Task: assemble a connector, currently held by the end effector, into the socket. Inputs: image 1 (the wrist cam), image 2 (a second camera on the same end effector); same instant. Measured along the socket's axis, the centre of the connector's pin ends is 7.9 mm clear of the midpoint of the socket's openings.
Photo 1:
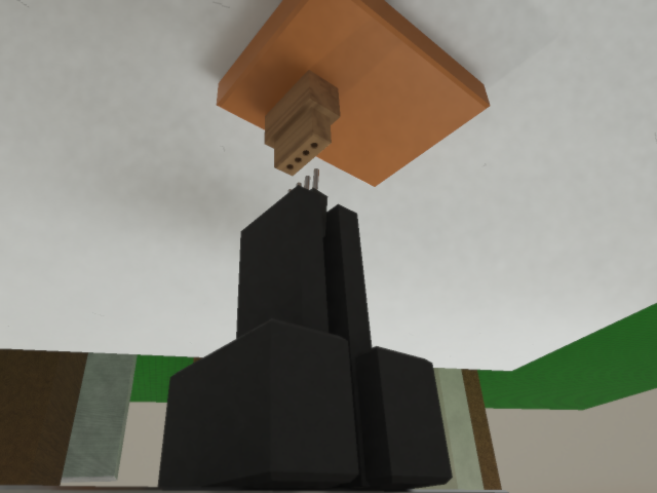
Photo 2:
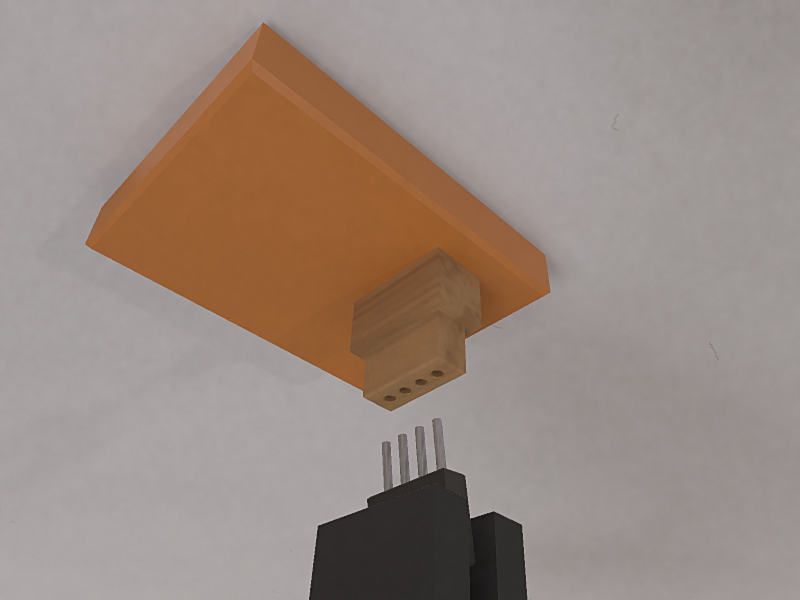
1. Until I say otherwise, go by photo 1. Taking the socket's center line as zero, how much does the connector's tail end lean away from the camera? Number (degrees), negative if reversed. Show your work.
Leading end at [303, 180]
10 mm back along its center line: [300, 211]
If it were straight, that would be at [304, 213]
The difference has a component of 1.8 px toward the camera
At about 2.35 px/mm, that's 1.8 / 2.35 = 0.8 mm
Its tail end leans asin(0.8 / 10) = 5° that way, so its leading end points away from the camera
Answer: -5
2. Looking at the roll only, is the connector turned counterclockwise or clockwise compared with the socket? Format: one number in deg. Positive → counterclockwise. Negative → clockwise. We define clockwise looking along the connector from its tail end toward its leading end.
-1
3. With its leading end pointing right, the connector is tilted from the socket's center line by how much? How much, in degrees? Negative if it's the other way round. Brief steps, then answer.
Leading end at [303, 180]
10 mm back along its center line: [300, 211]
If it were straight, that would be at [304, 213]
The difference has a component of 4.0 px left
At about 4.12 px/mm, that's 4.0 / 4.12 = 1.0 mm
Its tail end leans asin(1.0 / 10) = 6° that way, so its leading end points right
Answer: +6
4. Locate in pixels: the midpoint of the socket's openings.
[301, 156]
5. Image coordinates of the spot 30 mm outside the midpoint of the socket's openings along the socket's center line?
[304, 256]
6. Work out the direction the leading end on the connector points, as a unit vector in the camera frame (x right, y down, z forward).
[0.05, -0.82, 0.57]
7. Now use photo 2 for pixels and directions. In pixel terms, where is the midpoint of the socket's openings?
[413, 387]
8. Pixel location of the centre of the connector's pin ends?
[410, 431]
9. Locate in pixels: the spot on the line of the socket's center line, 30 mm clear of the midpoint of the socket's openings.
[409, 585]
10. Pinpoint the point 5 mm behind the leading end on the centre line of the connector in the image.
[413, 463]
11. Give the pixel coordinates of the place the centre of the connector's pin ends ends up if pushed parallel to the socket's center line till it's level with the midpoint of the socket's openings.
[411, 387]
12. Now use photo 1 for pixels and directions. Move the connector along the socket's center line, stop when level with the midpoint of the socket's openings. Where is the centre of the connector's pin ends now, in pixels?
[302, 157]
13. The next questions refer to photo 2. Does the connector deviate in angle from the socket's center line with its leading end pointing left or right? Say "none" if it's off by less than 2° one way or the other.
left
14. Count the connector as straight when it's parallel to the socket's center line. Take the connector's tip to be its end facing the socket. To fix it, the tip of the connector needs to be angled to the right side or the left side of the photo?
It needs to be angled to the right side.
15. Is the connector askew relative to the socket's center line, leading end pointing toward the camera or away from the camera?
toward
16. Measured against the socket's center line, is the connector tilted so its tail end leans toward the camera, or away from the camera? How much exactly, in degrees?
away, 5°
